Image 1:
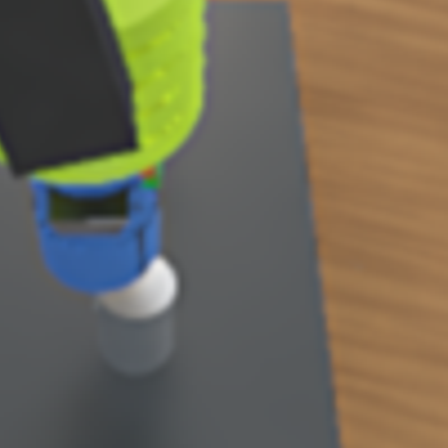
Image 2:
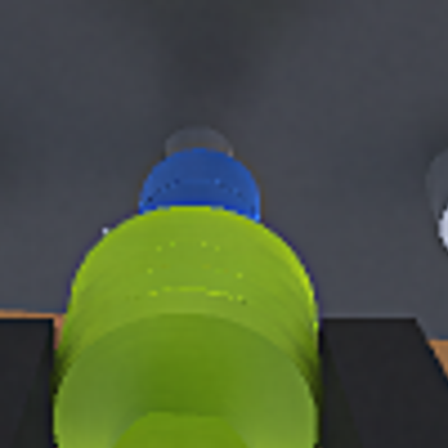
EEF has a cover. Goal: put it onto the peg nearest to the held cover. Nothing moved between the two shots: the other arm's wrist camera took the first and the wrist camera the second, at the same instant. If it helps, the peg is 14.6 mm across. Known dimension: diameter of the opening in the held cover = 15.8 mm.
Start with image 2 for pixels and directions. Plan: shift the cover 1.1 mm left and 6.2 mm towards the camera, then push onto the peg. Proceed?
Not yet. That move goes the wrong way. Tilt the cover's rear end 2 degrees away from the camera, pivoting on its leading end. Move the cover 1.1 mm left and 6.2 mm away from the camera. Then slide it straight on.
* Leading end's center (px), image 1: (100, 244)
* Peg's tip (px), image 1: (135, 284)
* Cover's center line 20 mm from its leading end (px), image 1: (93, 175)
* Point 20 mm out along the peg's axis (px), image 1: (135, 221)
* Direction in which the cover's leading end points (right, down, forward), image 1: [0.01, 0.52, 0.85]
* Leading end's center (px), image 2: (200, 204)
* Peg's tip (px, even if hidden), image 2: (194, 206)
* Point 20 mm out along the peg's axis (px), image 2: (190, 257)
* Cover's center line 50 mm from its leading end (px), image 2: (190, 349)
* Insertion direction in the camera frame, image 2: [0.04, -0.51, 0.86]
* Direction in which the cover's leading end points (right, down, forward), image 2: [0.04, -0.48, 0.88]
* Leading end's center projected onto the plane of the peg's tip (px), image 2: (201, 176)
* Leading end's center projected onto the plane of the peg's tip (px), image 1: (102, 280)

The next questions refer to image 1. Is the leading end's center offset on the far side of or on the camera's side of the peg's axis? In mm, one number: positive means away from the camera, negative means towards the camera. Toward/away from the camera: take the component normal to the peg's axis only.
1.1
